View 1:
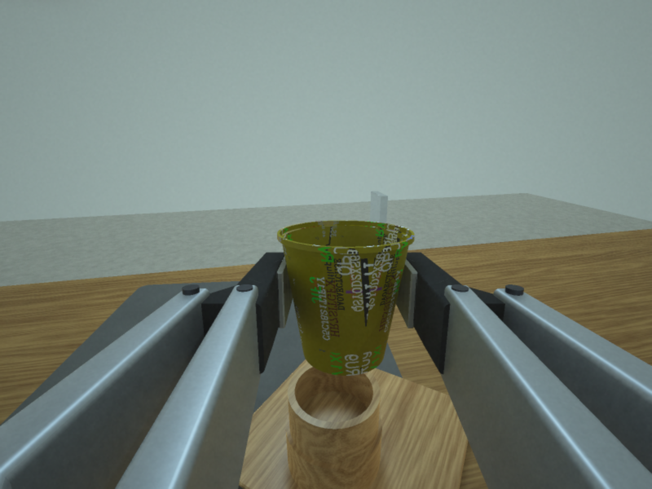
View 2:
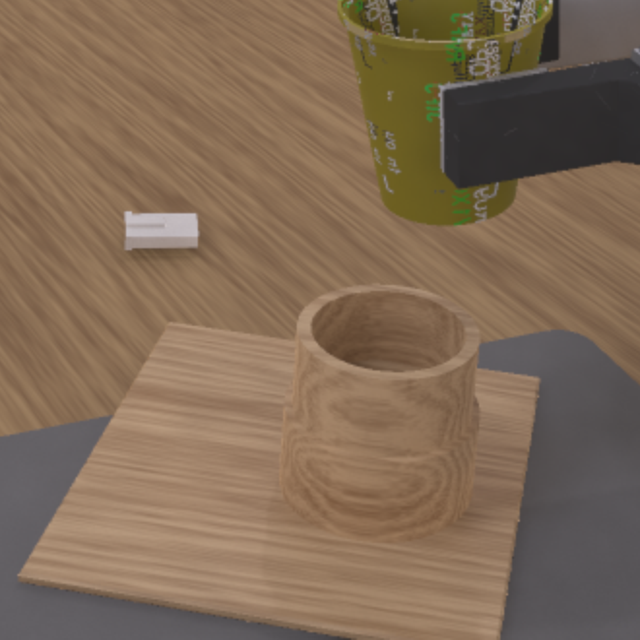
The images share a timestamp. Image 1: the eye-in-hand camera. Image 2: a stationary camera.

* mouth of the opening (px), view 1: (333, 388)
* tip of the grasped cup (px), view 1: (343, 350)
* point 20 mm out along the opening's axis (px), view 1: (333, 356)
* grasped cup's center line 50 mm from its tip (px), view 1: (345, 236)
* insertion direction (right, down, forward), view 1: [0.01, 0.94, 0.33]
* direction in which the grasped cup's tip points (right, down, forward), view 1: [0.00, 0.97, 0.23]
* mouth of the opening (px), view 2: (388, 329)
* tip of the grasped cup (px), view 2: (448, 193)
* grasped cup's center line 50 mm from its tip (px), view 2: (445, 9)
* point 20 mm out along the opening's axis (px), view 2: (394, 259)
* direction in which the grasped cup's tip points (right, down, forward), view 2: [0.02, 0.95, 0.32]
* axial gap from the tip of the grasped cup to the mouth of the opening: 34.9 mm
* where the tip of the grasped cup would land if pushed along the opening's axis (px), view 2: (436, 315)
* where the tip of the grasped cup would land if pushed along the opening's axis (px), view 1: (342, 412)
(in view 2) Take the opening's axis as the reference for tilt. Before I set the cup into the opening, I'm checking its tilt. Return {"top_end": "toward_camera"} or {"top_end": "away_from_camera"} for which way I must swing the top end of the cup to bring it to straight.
{"top_end": "away_from_camera"}
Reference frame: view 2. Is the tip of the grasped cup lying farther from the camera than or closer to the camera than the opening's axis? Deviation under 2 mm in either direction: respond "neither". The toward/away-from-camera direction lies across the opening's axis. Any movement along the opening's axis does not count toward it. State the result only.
farther
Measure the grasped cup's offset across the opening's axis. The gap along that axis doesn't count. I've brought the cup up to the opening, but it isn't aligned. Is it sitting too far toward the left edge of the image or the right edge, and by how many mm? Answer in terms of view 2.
The right edge, 12.0 mm
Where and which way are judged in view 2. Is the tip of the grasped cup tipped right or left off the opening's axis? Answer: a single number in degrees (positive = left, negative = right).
-6
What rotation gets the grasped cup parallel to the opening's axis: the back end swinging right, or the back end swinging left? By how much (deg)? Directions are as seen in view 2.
right, 6°
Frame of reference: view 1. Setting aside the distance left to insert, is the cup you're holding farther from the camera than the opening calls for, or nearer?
Nearer
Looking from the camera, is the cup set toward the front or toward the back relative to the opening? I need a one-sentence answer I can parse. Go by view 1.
It is set toward the front.
